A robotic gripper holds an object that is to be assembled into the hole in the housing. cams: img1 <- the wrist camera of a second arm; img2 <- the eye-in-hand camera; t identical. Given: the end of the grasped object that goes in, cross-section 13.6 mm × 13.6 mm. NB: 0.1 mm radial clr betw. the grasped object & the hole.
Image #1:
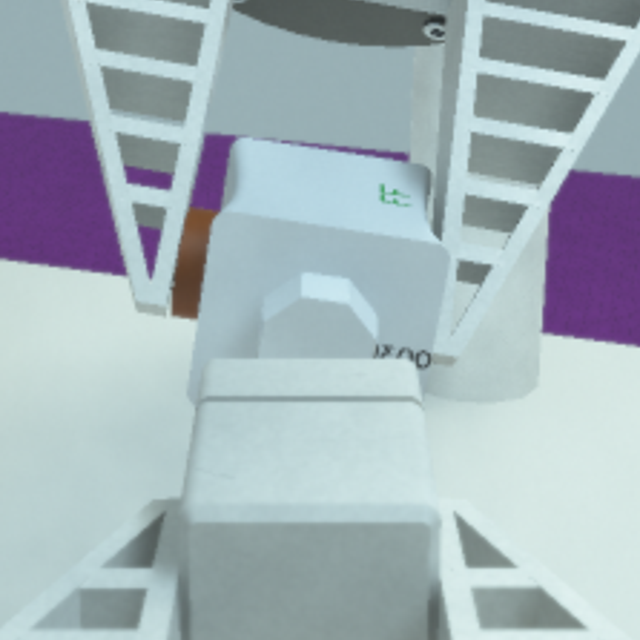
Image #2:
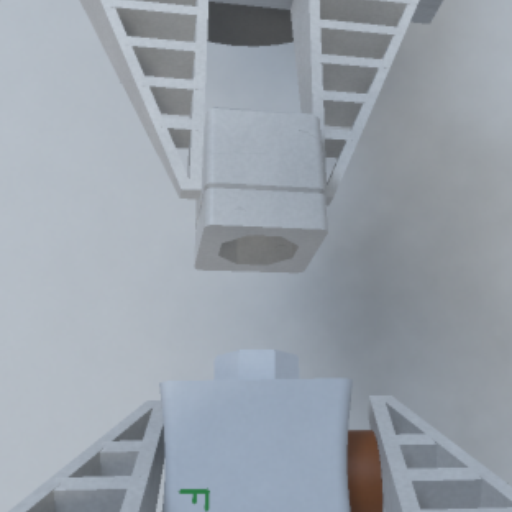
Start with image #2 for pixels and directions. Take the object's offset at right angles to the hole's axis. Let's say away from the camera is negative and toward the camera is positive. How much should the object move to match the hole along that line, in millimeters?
-0.9 mm
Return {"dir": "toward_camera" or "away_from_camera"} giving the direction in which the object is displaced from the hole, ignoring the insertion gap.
{"dir": "toward_camera"}
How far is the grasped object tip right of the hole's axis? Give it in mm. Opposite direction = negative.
-0.6
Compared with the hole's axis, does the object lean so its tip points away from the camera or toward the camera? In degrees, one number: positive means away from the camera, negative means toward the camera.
-1
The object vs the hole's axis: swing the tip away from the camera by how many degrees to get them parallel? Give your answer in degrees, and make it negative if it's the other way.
1
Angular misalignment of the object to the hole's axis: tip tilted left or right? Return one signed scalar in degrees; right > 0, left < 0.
1
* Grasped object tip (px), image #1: (316, 351)
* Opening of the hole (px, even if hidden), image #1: (309, 454)
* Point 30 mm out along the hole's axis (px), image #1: (309, 313)
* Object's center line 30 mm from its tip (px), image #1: (319, 244)
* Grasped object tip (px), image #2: (256, 359)
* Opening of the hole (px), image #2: (258, 250)
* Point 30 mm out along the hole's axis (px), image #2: (261, 429)
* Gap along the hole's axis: 19.3 mm
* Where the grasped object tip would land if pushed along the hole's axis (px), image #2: (254, 249)
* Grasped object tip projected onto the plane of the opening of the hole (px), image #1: (316, 447)
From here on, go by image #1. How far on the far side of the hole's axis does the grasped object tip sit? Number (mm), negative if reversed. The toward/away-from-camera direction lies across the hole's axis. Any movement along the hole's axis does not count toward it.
-0.8
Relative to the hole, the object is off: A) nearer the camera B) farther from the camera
A
